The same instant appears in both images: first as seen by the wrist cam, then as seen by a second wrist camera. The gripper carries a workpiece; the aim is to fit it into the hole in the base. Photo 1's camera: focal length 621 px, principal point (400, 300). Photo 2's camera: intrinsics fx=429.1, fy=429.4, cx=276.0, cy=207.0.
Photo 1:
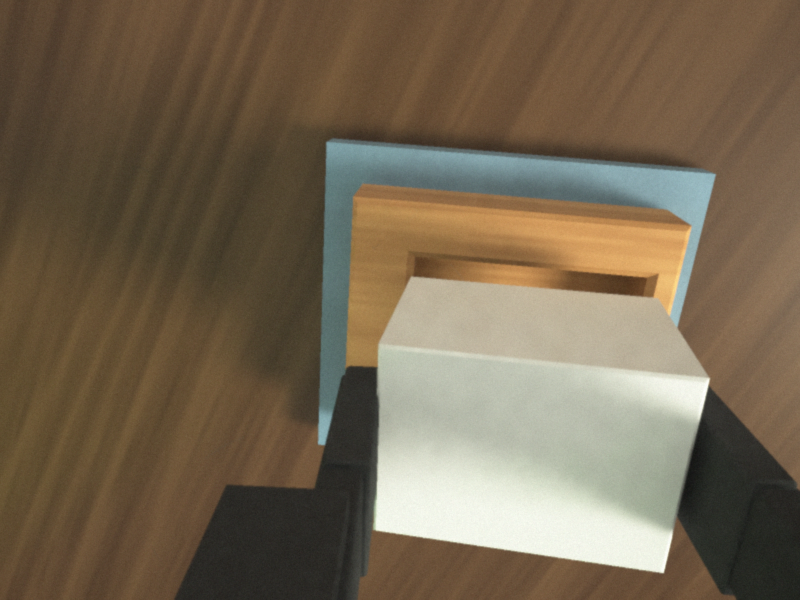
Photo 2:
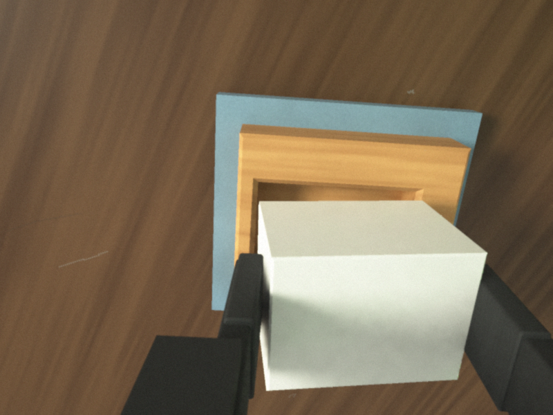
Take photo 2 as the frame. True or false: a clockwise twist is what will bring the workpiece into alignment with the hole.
True
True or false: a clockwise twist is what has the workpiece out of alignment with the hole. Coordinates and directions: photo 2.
False
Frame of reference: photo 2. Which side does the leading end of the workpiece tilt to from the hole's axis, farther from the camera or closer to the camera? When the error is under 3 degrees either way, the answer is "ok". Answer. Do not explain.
ok
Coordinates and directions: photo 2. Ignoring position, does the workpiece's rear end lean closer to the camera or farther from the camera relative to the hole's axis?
Farther
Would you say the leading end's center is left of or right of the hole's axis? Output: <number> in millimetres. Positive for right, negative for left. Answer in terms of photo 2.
+0.4
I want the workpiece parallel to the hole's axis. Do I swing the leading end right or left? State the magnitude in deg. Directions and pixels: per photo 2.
5 degrees right
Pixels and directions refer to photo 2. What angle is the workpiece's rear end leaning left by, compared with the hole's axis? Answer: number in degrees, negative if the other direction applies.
-5
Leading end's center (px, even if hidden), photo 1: (521, 366)
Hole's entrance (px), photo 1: (519, 348)
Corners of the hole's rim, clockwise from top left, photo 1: (414, 258), (649, 279), (615, 430), (402, 409)
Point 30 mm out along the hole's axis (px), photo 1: (532, 403)
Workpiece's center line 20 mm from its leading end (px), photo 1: (523, 405)
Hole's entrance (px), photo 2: (331, 242)
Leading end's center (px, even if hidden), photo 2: (336, 255)
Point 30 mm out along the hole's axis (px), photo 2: (344, 281)
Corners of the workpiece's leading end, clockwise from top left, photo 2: (260, 202), (419, 201), (403, 301), (258, 306)
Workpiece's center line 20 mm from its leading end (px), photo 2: (351, 283)
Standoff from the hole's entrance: 11.1 mm
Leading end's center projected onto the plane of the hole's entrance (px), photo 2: (332, 242)
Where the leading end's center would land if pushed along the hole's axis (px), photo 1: (517, 348)
